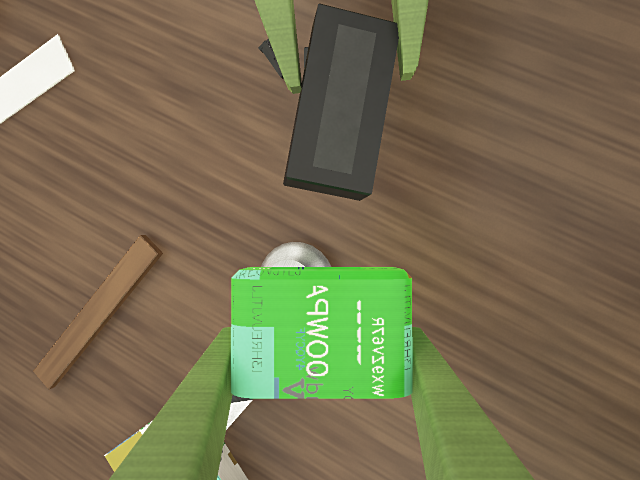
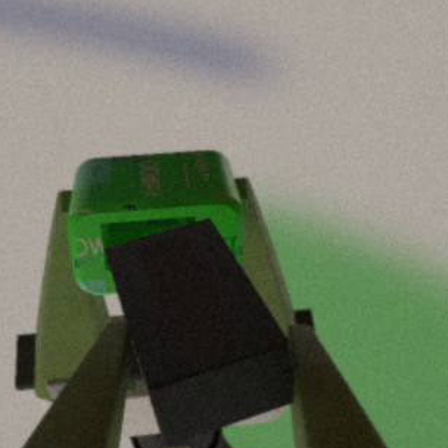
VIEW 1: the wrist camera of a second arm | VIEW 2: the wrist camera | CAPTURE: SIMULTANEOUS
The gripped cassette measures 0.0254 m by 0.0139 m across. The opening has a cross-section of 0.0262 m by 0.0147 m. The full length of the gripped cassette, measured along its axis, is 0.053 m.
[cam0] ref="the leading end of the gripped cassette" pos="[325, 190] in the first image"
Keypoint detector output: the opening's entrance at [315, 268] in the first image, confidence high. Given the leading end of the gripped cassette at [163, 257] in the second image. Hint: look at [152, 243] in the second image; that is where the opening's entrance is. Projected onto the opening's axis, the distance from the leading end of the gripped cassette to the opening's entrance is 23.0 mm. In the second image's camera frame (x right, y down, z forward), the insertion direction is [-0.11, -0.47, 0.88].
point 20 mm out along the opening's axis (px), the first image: [315, 197]
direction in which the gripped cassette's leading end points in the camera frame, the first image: [-0.18, 0.98, -0.07]
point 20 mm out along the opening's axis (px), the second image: [154, 285]
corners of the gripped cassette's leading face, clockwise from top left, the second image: [106, 248], [207, 219], [216, 264], [119, 294]
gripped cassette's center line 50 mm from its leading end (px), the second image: [222, 386]
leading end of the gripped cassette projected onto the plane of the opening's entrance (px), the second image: [160, 211]
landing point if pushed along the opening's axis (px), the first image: [325, 266]
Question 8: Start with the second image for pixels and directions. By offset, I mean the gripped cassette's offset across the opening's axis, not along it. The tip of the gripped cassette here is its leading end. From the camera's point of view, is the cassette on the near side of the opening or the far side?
The near side.
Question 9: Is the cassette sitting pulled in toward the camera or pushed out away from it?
Pulled in toward the camera, 9.7 mm.
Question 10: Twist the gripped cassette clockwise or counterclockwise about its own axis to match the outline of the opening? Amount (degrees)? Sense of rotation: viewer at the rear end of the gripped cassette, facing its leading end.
clockwise, 8 degrees
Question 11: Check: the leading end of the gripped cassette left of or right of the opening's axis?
right
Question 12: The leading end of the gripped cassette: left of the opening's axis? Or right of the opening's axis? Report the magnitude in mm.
right, 2.6 mm
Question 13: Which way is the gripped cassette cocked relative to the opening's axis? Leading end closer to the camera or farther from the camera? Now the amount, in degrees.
farther, 3 degrees
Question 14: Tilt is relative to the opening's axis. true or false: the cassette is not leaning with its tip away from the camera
false
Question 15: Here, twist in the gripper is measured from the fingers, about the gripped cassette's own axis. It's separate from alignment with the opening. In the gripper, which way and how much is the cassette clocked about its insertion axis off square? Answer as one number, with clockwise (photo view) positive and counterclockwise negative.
-12°
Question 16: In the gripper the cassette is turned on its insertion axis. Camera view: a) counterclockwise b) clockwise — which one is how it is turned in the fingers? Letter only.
a
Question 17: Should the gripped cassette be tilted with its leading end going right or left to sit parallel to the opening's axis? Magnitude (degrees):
right, 10 degrees
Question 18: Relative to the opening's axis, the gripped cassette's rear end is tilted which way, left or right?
right
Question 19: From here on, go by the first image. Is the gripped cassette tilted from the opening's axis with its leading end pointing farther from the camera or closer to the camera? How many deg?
closer, 3 degrees
